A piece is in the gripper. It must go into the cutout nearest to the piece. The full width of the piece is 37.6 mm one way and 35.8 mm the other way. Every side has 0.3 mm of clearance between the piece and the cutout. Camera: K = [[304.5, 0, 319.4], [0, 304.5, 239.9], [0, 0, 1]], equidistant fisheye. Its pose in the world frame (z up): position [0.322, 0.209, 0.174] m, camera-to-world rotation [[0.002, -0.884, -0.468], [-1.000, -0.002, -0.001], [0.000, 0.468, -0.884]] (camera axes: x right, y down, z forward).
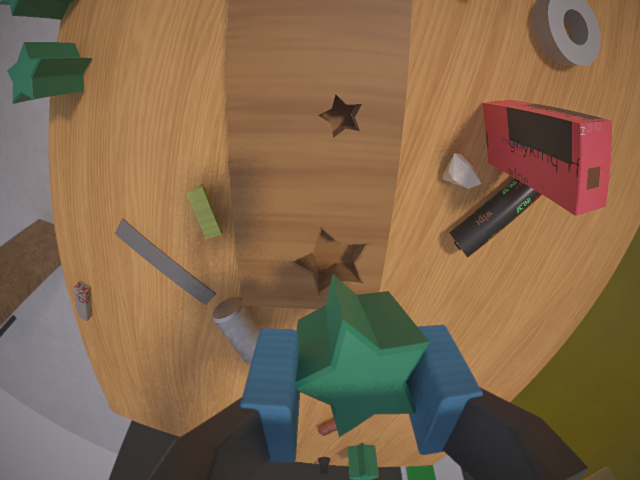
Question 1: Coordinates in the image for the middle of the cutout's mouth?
(332, 264)
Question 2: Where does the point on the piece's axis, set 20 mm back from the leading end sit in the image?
(352, 339)
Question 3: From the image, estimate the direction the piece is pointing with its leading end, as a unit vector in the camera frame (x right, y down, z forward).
[-0.01, -0.11, 0.99]
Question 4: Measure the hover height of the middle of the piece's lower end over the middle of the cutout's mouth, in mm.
41.0
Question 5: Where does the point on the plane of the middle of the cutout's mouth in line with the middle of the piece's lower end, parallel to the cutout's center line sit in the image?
(341, 264)
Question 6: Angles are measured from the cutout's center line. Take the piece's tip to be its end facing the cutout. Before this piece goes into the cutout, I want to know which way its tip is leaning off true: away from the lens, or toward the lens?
Away from the lens
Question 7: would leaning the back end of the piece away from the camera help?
yes
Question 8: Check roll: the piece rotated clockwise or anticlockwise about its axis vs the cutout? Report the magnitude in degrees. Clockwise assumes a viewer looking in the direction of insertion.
2° anticlockwise
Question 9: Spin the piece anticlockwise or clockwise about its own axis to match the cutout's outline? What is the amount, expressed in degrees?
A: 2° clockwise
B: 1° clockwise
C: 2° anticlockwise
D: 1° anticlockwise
A
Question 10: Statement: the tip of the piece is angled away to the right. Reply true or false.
false
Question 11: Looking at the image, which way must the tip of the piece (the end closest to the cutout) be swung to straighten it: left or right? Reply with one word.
right
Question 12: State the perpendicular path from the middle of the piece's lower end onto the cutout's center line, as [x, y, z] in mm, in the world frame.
[-0.1, 4.6, 0.0]
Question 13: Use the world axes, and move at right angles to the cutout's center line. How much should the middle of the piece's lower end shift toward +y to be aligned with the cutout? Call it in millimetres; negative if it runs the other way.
4.6
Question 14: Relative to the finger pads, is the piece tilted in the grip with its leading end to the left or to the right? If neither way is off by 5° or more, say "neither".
neither
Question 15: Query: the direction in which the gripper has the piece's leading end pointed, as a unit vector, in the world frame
[-0.36, 0.01, -0.93]
